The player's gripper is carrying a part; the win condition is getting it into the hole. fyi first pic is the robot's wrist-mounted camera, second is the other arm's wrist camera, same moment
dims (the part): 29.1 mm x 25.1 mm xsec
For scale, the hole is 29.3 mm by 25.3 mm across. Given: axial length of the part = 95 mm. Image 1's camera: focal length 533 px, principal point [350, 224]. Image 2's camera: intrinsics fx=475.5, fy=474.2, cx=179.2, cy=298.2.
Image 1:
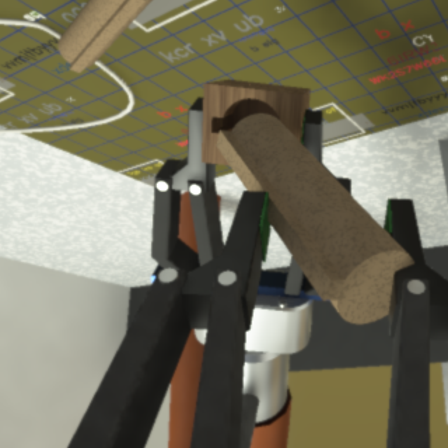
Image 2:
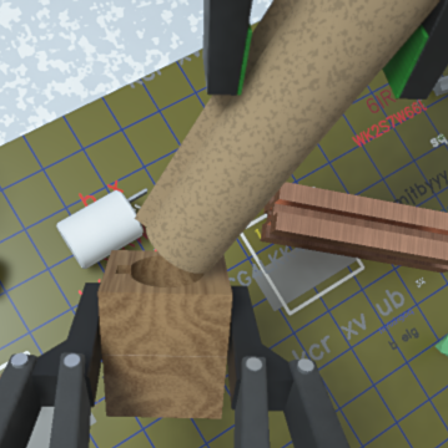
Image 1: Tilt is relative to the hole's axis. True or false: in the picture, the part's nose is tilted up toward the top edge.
True
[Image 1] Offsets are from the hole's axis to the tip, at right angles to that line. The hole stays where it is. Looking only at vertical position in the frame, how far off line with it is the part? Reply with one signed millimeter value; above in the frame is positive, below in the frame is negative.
-4 mm
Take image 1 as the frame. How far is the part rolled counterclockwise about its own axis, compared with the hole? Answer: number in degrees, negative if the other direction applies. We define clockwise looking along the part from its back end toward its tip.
-10
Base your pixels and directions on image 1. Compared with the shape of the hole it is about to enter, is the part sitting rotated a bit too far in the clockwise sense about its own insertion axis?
Yes
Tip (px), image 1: [257, 143]
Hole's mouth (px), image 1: [251, 129]
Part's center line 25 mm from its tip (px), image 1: [281, 171]
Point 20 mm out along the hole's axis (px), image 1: [242, 135]
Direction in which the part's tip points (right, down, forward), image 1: [-0.47, -0.53, 0.71]
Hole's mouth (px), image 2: [166, 270]
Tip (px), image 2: [181, 243]
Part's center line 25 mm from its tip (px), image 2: [226, 183]
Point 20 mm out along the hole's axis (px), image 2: [167, 212]
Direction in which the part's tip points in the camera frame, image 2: [-0.51, 0.61, 0.61]
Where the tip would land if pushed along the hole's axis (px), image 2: [180, 275]
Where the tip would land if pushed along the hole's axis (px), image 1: [262, 139]
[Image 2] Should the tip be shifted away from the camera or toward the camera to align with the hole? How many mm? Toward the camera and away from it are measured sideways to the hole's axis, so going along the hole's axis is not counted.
4 mm away
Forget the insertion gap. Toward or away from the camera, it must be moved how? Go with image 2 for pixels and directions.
Away from the camera
